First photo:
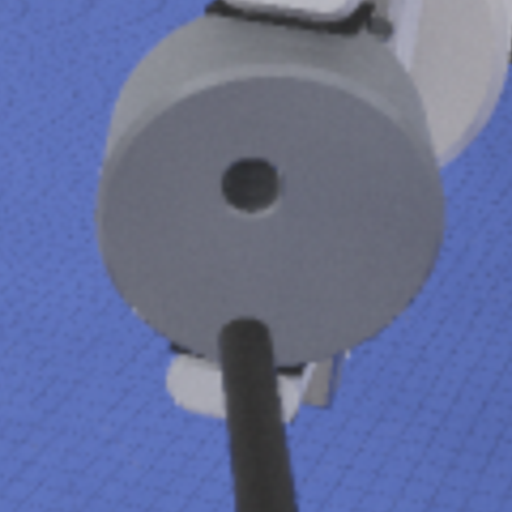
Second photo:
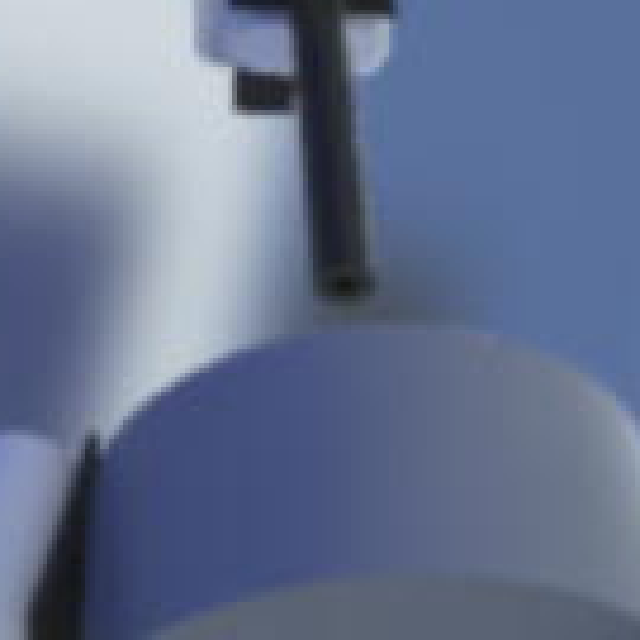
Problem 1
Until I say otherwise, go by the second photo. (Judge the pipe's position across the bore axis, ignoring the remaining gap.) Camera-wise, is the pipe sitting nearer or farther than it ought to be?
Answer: nearer
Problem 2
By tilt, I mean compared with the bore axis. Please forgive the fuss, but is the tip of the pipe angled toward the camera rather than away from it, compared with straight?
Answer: No
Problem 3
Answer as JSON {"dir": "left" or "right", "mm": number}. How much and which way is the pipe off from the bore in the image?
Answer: {"dir": "left", "mm": 6.6}
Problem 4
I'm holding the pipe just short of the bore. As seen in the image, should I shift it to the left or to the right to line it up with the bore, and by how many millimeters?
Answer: To the right, 6.6 mm
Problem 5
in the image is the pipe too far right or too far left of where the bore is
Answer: too far left
